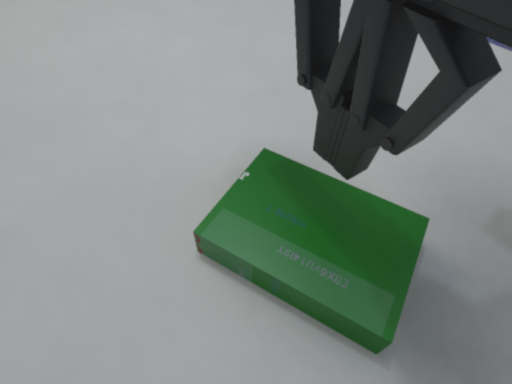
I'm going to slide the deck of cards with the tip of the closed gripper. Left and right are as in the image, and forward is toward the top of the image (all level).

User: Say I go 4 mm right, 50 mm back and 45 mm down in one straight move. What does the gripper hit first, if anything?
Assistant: The deck of cards
